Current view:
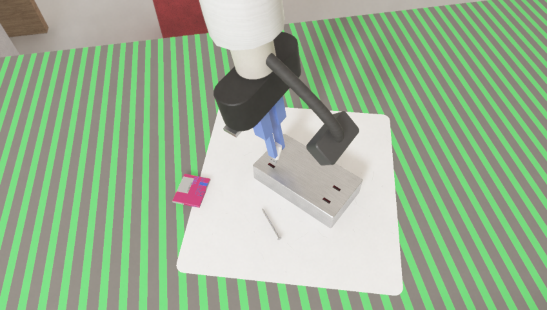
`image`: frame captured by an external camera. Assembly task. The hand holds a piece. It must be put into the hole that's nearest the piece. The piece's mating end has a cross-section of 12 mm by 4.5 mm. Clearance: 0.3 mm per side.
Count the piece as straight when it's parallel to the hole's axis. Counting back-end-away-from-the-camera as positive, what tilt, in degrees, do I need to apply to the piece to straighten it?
-5.7 degrees
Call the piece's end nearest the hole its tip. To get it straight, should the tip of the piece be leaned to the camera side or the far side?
Lean it 5.7° to the far side.
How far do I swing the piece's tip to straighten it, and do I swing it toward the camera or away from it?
5.7°, away from the camera
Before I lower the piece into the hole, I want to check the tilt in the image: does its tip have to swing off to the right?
Yes
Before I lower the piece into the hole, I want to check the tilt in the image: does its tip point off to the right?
No
